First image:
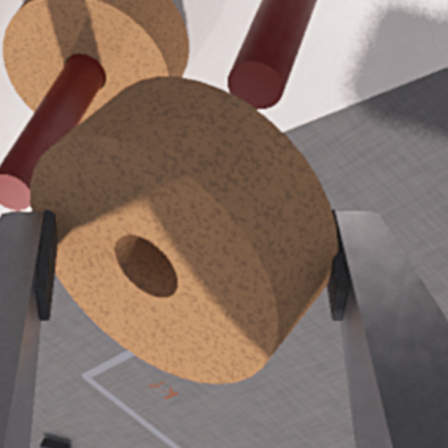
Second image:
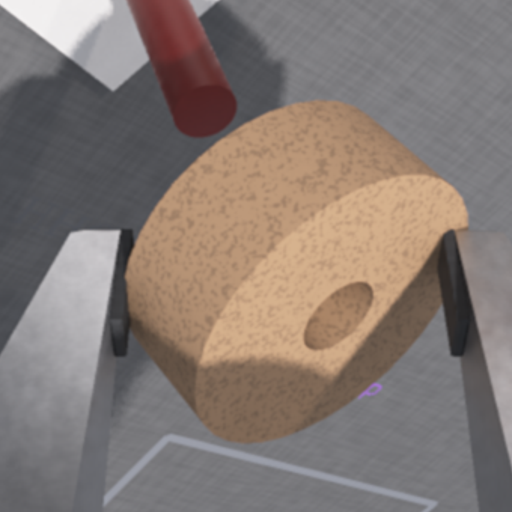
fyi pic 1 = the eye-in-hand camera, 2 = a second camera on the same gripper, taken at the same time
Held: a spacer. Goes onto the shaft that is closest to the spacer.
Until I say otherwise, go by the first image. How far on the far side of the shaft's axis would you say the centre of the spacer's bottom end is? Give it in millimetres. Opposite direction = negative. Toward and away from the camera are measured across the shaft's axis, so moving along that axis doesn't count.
1.1

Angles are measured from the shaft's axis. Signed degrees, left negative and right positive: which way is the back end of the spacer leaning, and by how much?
-18°

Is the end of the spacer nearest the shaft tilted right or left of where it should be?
right
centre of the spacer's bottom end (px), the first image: (211, 200)
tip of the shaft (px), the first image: (255, 86)
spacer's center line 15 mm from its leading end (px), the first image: (156, 256)
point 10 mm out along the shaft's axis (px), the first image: (241, 119)
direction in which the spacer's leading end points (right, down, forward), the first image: [0.57, -0.55, 0.61]
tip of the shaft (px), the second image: (205, 111)
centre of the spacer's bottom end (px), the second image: (261, 236)
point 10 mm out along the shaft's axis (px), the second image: (222, 151)
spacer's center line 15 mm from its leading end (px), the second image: (326, 303)
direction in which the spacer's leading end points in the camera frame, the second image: [-0.57, -0.59, 0.57]
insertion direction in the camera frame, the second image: [-0.29, -0.67, 0.68]
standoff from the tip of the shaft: 30.2 mm
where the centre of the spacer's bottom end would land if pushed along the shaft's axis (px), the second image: (204, 106)
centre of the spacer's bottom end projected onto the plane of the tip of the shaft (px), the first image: (255, 91)

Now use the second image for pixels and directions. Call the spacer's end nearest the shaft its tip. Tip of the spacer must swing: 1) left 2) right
2

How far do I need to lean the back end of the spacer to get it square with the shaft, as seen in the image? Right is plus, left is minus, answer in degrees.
-17°
